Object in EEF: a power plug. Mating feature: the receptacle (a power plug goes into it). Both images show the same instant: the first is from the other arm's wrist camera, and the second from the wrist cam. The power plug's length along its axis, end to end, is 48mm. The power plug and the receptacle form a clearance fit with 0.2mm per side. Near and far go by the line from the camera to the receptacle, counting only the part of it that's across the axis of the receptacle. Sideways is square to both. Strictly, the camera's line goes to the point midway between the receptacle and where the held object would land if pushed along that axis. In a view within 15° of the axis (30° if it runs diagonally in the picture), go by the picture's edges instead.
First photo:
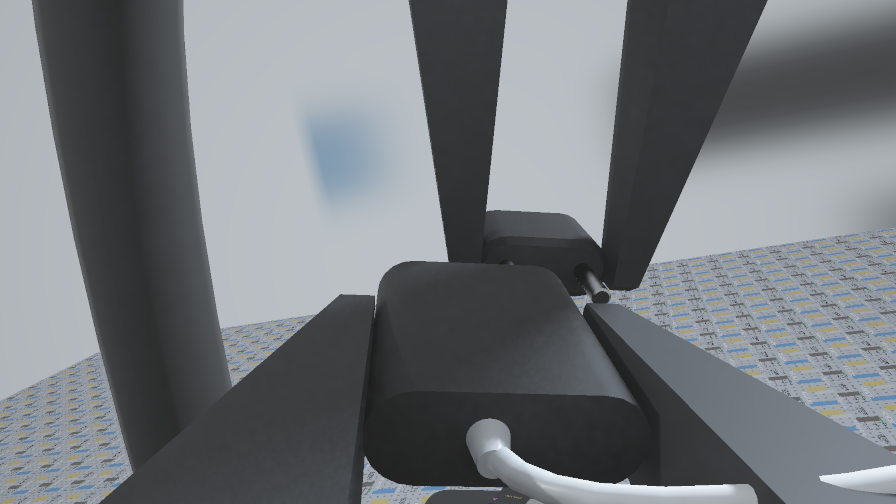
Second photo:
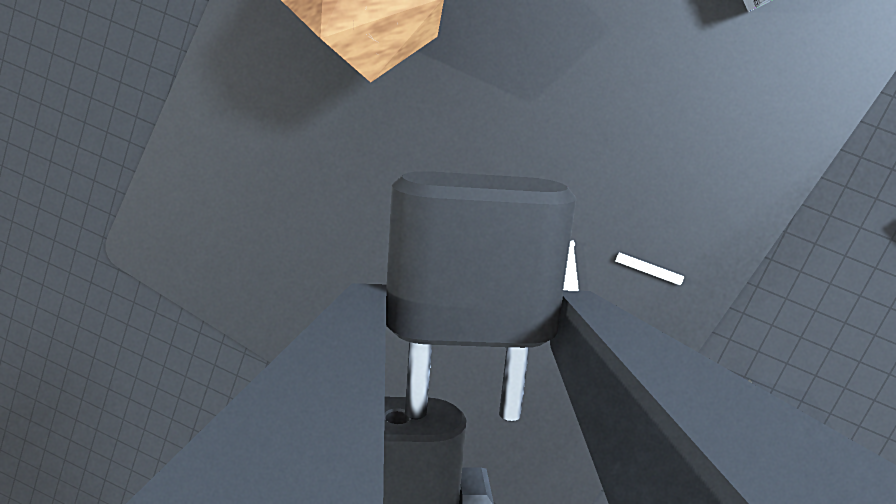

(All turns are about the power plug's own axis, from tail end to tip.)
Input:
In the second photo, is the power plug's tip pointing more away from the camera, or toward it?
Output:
Away
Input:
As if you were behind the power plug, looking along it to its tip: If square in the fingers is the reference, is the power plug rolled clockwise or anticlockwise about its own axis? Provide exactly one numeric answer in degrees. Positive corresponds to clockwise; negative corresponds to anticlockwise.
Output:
0
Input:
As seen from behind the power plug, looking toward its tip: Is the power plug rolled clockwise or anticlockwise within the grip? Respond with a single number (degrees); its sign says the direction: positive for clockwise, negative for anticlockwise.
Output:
0
